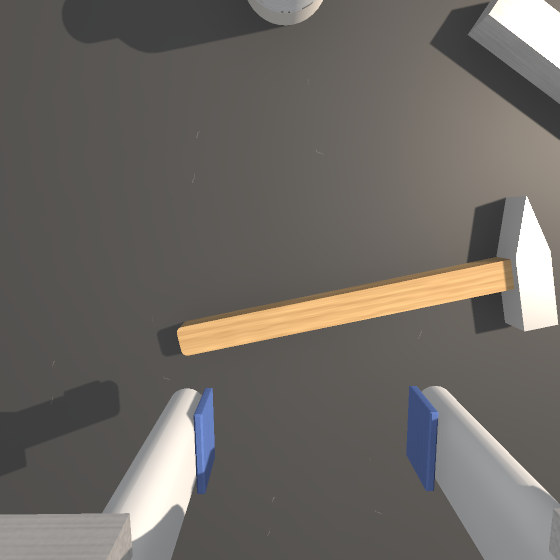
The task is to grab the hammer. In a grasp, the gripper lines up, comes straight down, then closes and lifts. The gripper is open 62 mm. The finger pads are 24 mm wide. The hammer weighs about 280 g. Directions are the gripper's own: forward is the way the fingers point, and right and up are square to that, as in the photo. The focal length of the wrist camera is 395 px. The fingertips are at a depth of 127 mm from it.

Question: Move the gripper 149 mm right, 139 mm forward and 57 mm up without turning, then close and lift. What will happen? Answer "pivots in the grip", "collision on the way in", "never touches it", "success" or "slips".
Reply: success
